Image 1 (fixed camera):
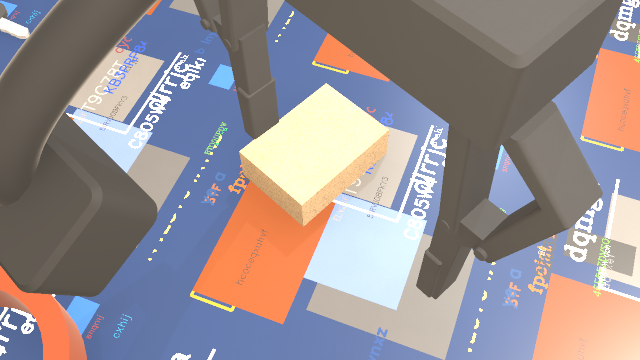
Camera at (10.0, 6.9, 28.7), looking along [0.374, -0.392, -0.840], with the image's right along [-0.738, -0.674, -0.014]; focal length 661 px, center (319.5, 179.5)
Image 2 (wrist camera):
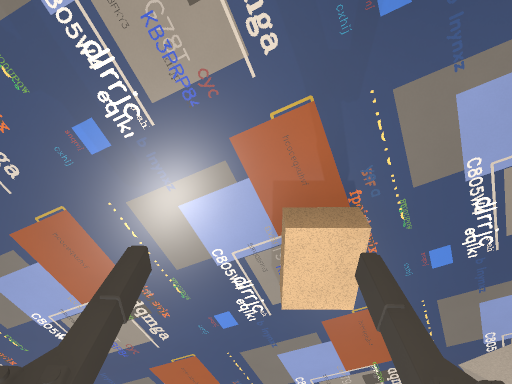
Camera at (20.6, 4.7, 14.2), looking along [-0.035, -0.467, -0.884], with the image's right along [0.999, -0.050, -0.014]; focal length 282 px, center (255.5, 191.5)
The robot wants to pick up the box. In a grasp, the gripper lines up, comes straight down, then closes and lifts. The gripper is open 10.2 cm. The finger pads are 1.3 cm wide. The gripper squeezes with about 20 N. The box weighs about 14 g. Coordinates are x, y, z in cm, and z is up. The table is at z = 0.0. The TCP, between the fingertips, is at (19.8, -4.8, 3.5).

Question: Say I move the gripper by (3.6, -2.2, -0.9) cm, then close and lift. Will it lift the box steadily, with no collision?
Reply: No.

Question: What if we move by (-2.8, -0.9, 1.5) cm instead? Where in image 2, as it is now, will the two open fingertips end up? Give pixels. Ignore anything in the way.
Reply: (84, 295) and (304, 302)

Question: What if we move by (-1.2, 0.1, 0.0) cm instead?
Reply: (125, 257) and (331, 264)
